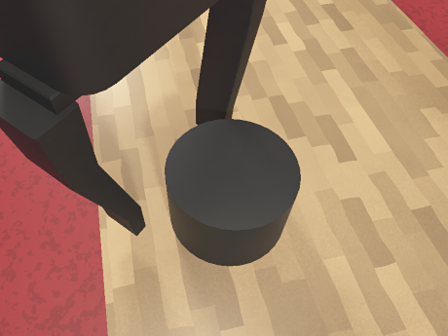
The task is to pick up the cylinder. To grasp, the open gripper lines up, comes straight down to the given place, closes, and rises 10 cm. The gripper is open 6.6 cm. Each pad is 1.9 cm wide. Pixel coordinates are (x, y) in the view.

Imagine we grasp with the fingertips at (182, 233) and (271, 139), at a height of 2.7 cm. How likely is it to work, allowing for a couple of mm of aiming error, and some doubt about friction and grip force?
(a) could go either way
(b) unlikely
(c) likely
c
